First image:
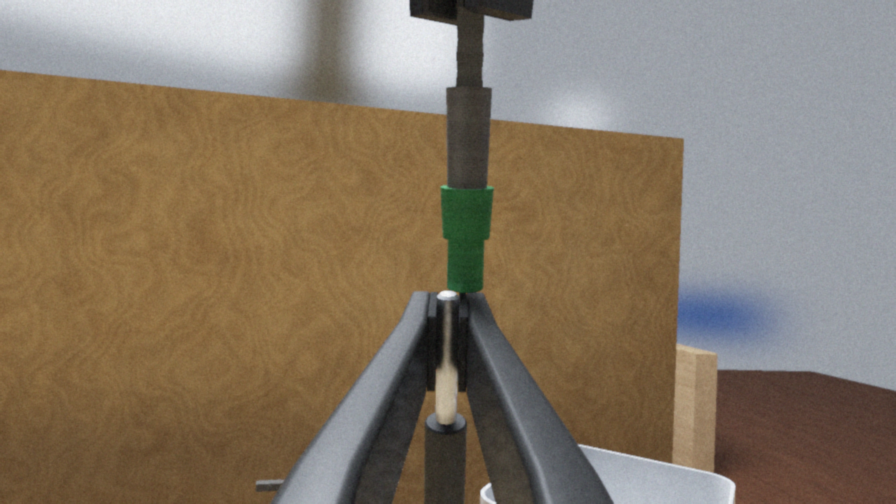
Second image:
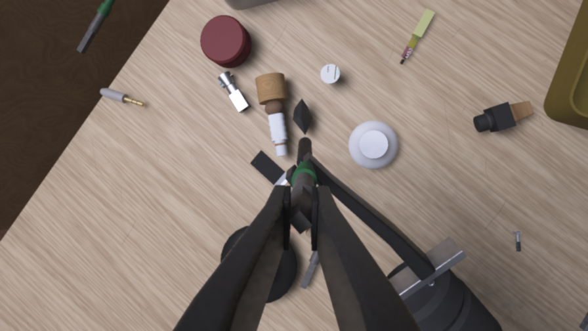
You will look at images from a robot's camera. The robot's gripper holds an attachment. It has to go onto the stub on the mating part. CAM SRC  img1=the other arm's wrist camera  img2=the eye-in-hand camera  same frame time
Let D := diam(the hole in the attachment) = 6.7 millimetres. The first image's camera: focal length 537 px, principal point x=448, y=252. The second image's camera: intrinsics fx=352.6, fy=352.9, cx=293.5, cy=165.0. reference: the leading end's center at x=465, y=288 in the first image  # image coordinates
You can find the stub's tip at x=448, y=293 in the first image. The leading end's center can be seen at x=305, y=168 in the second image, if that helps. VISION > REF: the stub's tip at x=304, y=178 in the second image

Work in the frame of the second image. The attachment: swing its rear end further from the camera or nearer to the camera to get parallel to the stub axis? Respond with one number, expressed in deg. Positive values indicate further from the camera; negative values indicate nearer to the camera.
+1
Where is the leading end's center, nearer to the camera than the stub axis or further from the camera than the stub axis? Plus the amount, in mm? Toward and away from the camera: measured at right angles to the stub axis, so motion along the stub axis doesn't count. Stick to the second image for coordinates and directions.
Nearer, 7 mm
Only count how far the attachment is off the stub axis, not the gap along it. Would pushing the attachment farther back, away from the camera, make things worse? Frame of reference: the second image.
No
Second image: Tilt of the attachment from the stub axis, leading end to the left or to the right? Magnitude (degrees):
Right, 1 degree
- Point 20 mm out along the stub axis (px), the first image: x=449, y=223
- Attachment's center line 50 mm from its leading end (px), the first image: x=468, y=109
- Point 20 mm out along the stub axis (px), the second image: x=304, y=187
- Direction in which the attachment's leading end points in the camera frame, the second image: [0.06, -0.24, 0.97]
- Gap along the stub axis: 0 mm
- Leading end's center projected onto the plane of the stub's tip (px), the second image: x=305, y=168
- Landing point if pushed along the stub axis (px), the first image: x=465, y=289
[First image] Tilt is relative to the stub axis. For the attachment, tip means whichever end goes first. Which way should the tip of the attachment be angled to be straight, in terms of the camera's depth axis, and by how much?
Away from the camera, 2°
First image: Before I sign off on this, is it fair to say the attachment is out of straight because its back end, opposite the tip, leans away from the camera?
Yes
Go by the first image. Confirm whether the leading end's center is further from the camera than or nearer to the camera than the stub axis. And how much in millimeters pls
Further, 5 mm
